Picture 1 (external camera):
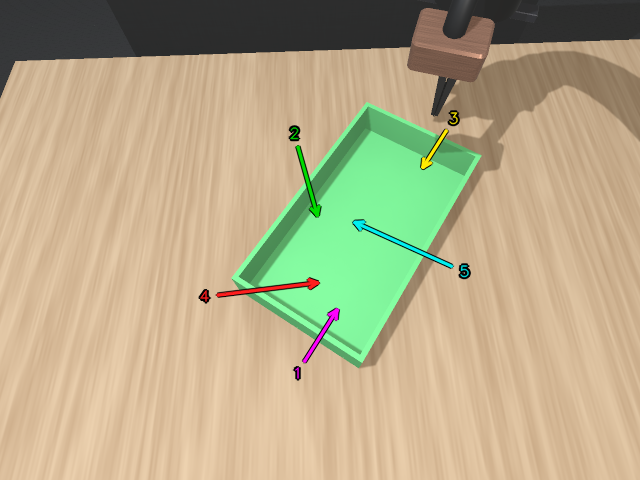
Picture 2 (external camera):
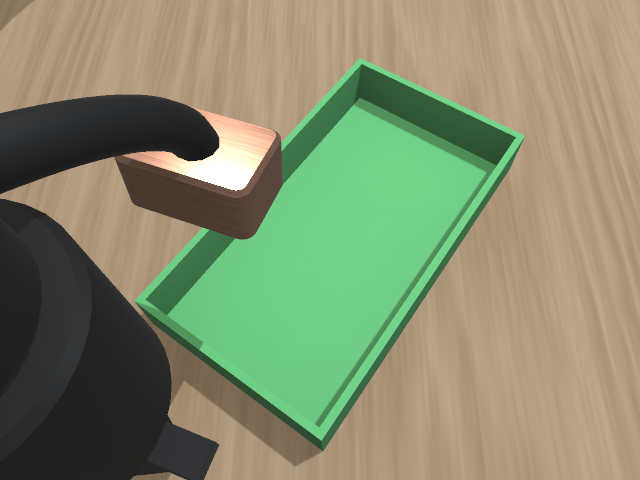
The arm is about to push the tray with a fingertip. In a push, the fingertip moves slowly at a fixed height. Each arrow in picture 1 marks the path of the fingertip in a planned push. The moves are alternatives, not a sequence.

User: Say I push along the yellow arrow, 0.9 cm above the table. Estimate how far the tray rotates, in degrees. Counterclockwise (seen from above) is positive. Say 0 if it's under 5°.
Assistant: 0

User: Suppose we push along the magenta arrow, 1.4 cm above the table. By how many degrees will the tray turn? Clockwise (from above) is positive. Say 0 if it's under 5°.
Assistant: 0
